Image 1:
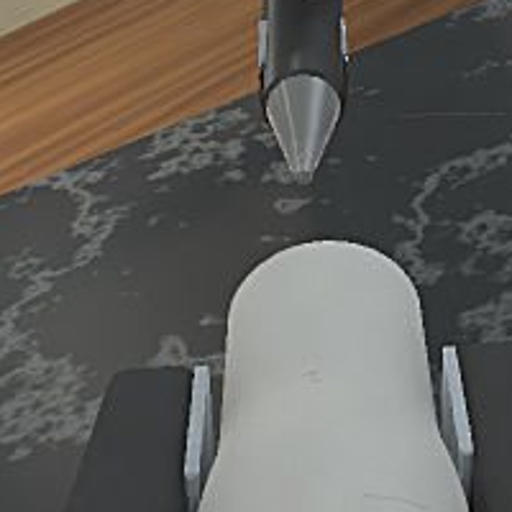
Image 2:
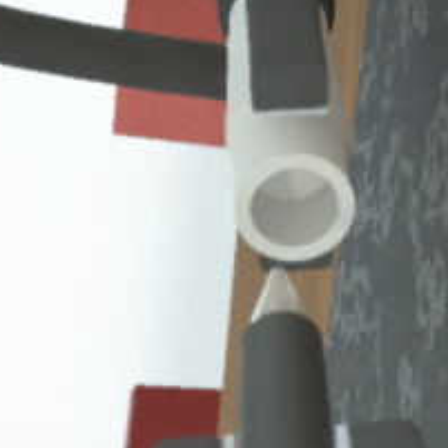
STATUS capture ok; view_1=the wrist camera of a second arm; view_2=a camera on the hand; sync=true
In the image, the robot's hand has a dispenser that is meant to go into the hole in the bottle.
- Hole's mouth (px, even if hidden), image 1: (325, 322)
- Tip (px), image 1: (303, 177)
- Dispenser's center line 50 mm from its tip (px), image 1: (304, 30)
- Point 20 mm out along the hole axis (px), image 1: (322, 232)
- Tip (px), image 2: (277, 272)
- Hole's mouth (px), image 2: (294, 208)
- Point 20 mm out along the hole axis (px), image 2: (299, 259)
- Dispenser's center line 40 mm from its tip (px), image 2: (285, 419)
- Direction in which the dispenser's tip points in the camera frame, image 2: [-0.12, -0.38, 0.92]
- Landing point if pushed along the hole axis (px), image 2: (273, 198)
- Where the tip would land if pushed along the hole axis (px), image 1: (304, 296)
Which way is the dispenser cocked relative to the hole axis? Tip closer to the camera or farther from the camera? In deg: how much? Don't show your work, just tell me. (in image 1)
0 degrees
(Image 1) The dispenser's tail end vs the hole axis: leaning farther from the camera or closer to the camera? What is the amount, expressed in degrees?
0 degrees
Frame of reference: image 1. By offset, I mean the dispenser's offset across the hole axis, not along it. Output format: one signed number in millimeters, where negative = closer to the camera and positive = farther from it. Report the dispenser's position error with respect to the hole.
-4.1
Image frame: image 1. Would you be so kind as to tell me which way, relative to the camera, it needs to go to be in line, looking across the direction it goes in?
Away from the camera
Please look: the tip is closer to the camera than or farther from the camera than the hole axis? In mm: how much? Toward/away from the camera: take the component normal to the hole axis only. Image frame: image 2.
Closer, 2.6 mm
